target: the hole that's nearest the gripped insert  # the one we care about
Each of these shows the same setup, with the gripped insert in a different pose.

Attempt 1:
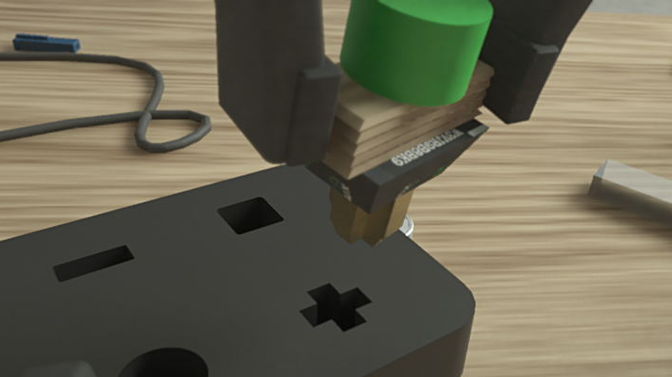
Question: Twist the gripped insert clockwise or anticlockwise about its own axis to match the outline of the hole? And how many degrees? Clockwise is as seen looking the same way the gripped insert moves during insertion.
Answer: clockwise, 14.7 degrees
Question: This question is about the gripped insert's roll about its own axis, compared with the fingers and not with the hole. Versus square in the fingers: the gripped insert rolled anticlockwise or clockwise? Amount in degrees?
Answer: anticlockwise, 14.7 degrees
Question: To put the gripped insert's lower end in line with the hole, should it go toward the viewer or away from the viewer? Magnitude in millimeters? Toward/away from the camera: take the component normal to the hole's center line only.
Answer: away, 0.3 mm
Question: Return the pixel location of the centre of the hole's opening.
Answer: (336, 306)
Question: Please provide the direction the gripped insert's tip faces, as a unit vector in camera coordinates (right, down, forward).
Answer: [-0.25, 0.74, 0.63]
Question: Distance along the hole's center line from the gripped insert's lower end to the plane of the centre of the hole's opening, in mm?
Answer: 21.7 mm

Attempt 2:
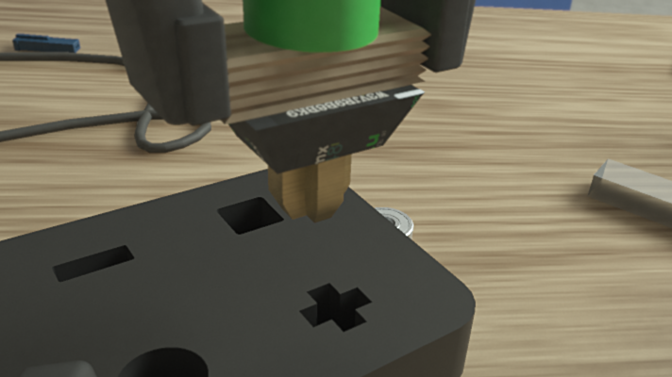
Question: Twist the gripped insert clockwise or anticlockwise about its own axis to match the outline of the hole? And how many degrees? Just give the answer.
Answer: 0.0 degrees
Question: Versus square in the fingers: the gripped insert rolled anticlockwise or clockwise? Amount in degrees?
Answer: 0.0 degrees
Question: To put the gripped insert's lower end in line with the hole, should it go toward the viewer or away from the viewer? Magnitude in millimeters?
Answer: toward, 0.6 mm
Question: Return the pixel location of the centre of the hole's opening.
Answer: (336, 306)
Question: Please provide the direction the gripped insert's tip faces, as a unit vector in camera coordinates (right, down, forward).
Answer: [-0.10, 0.81, 0.58]
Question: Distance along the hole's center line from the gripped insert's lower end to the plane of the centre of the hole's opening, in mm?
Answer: 26.1 mm

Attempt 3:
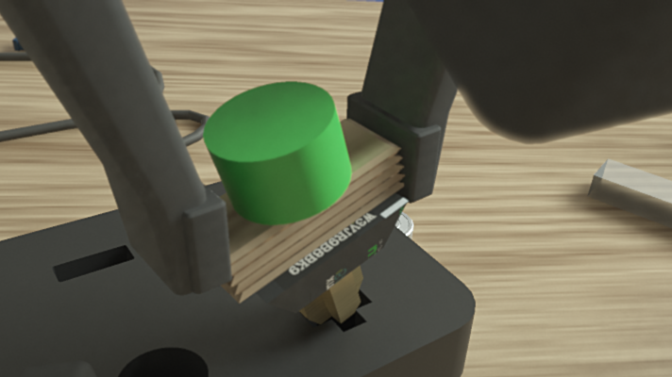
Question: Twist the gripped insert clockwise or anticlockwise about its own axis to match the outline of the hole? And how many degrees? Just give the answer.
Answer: clockwise, 5.1 degrees
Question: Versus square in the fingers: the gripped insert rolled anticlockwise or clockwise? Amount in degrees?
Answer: clockwise, 0.2 degrees
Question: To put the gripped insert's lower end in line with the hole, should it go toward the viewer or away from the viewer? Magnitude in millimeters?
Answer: away, 1.6 mm
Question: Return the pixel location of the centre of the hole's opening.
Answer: (336, 306)
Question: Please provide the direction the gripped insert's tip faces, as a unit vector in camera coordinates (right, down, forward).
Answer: [0.13, 0.69, 0.71]
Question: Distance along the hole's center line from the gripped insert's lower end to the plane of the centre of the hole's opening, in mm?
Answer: 1.6 mm

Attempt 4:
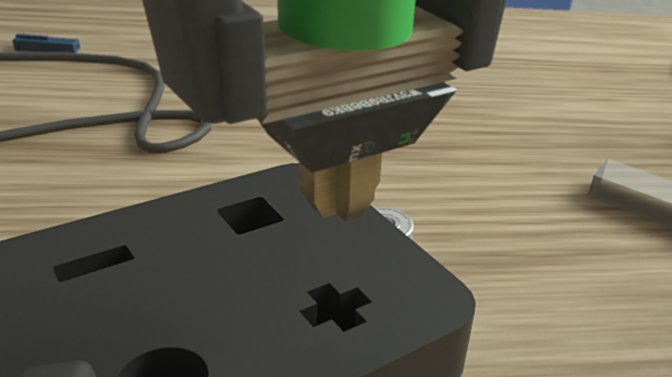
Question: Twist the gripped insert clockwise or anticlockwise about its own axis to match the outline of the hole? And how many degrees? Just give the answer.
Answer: 0.0 degrees
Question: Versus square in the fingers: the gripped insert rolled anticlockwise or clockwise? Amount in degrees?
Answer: 0.0 degrees
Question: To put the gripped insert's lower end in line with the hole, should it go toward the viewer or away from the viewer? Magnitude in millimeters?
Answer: 0.0 mm
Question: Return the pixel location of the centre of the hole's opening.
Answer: (336, 306)
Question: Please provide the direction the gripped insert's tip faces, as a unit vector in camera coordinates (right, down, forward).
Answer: [-0.09, 0.81, 0.59]
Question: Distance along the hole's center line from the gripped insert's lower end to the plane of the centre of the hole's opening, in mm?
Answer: 27.1 mm
